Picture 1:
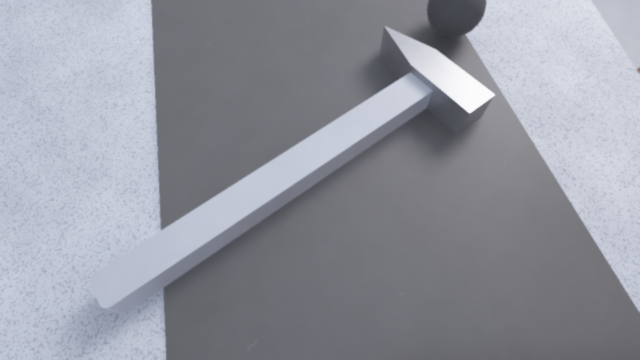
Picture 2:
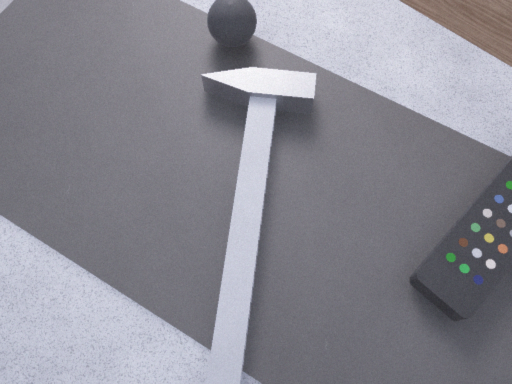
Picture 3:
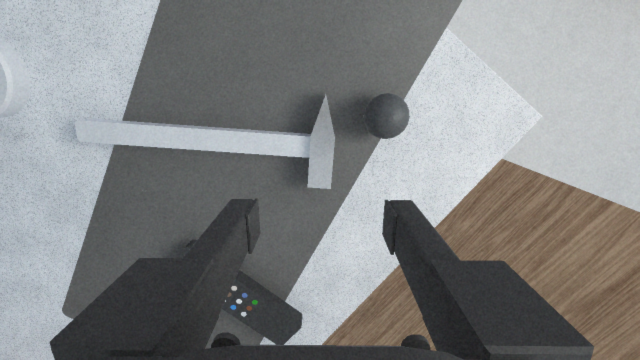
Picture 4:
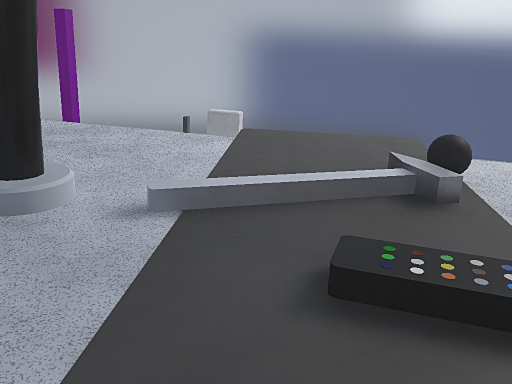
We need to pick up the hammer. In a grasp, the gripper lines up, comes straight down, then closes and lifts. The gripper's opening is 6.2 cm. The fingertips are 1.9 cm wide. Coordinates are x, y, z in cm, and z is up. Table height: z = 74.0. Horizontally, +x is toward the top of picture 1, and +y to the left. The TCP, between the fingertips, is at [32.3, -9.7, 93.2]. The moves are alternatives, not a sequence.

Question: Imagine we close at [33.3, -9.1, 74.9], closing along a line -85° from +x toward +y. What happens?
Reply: It's held firmly, and lifts cleanly.

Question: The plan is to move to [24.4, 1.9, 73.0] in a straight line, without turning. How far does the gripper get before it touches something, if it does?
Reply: About 21.1 cm

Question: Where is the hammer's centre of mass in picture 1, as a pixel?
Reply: [415, 94]

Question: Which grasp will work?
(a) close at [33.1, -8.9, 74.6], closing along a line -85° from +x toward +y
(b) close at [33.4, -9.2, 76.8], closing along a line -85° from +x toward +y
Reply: (a)

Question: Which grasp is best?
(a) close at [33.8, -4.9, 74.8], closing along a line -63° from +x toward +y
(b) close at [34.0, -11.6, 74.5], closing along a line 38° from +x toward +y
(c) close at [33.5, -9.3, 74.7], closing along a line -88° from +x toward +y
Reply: (c)

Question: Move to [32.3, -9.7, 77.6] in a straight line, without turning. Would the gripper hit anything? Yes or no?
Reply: No

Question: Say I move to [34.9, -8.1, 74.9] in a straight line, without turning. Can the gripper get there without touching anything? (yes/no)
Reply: no
